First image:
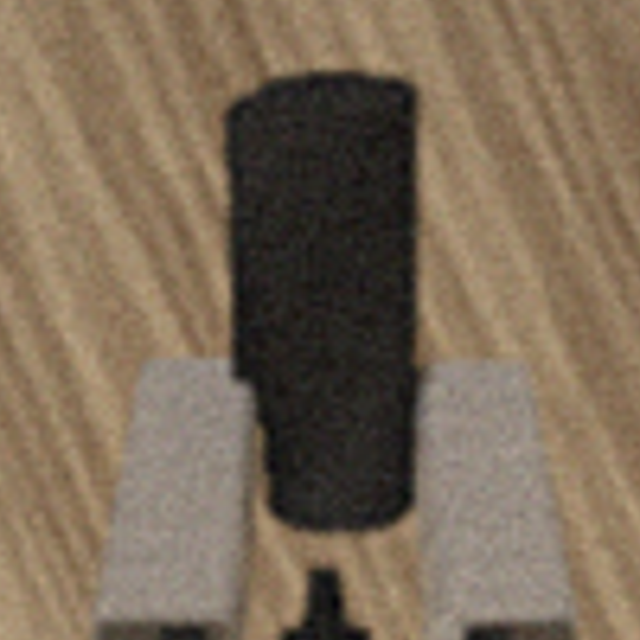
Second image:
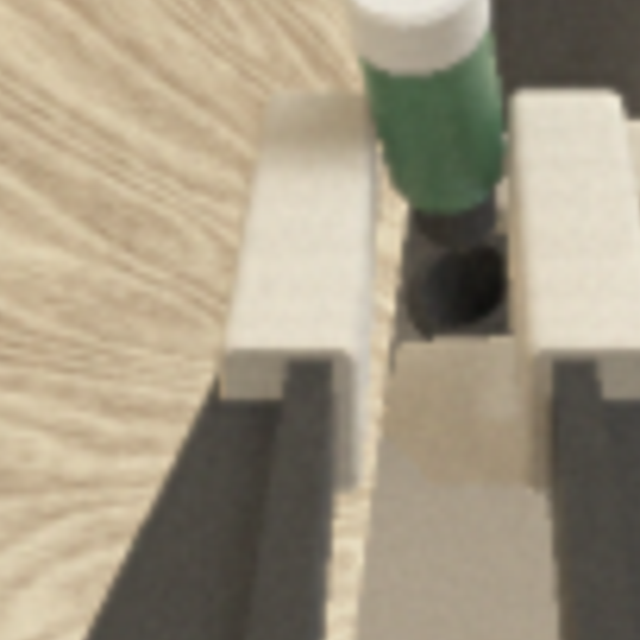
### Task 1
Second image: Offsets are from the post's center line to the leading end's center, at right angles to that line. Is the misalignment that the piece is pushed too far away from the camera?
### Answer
No
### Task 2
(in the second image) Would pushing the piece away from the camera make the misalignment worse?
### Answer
No
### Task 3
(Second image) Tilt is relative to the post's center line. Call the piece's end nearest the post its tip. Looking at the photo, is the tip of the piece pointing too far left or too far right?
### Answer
It's pointing too far left.
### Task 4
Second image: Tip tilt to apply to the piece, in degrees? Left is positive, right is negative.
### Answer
-15°
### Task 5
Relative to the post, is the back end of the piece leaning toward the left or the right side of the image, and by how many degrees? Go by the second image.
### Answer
Toward the right side, 15 degrees
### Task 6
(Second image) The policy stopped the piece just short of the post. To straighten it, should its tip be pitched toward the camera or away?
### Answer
Its tip should be pitched toward the camera.
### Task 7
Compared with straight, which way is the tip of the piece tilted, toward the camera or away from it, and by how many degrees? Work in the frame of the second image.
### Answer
Away from the camera, 6°
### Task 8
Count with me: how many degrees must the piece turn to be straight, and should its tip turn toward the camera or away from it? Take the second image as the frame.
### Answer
6 degrees, toward the camera.
